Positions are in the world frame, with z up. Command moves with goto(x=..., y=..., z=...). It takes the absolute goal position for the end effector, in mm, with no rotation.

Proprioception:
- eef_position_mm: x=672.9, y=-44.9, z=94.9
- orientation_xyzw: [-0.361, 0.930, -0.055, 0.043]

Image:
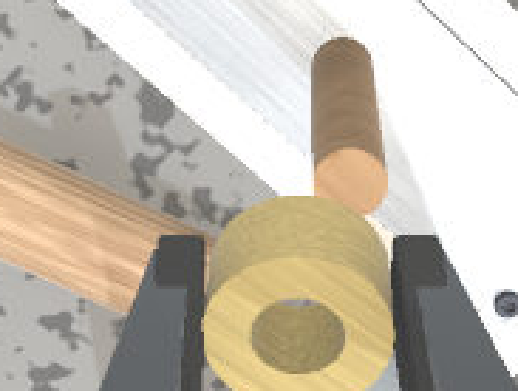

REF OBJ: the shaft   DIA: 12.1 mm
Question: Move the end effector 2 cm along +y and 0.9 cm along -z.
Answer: goto(x=672.9, y=-24.9, z=85.9)
